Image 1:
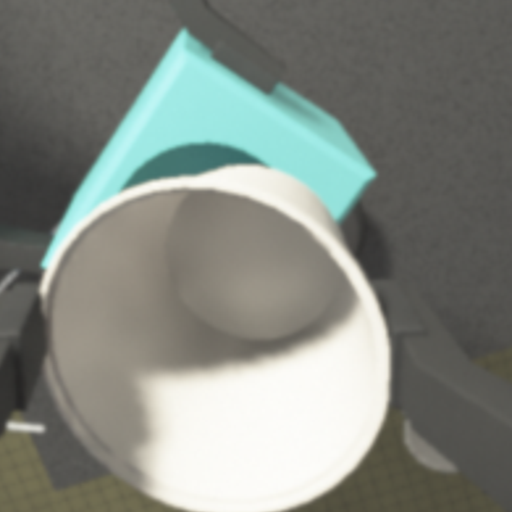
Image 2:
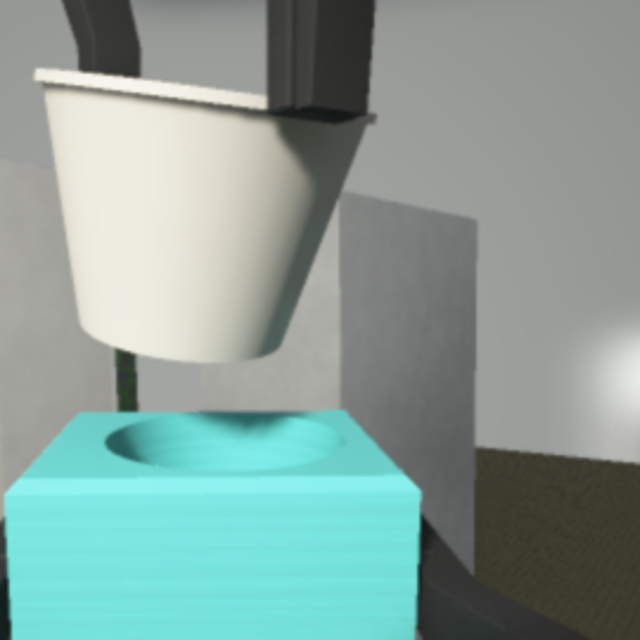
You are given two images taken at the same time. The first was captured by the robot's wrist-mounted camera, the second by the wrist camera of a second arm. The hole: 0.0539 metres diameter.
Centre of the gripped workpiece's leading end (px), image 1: [251, 255]
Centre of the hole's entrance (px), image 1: [204, 234]
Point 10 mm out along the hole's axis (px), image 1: [204, 247]
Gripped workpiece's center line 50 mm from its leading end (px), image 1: [204, 353]
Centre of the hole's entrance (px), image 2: [224, 437]
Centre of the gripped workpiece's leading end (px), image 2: [181, 327]
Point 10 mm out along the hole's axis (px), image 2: [224, 393]
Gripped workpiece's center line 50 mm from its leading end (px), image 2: [207, 97]
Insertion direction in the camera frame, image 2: [0.01, 0.99, 0.16]
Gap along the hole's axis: 24.3 mm
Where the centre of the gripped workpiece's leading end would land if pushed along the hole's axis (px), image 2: [183, 429]
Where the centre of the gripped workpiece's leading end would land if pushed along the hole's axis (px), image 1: [246, 221]

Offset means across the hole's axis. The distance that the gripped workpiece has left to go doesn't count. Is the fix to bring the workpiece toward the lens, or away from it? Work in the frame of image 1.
Away from the lens, 2.6 mm.

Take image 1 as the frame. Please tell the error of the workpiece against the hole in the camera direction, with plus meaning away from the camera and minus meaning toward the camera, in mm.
-2.6 mm

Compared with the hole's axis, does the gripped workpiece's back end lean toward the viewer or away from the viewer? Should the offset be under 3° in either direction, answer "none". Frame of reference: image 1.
none

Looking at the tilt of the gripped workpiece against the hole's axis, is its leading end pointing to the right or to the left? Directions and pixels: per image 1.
Right

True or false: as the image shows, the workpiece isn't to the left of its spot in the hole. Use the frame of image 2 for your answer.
False

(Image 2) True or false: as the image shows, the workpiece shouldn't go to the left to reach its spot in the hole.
True

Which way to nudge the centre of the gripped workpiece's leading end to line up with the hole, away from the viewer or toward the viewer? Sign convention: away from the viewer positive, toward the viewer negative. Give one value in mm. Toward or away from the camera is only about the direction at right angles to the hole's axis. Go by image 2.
-8.1

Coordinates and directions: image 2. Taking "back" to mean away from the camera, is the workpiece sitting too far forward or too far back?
too far back
